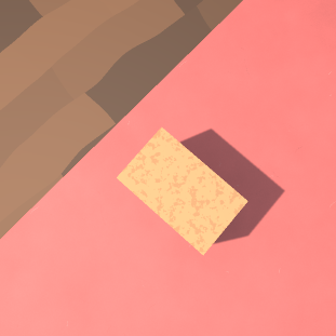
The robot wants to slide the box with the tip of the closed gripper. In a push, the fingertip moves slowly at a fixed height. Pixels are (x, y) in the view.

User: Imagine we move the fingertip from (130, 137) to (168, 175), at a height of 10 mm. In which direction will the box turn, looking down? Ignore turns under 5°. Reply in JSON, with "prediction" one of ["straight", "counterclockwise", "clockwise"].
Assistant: {"prediction": "straight"}
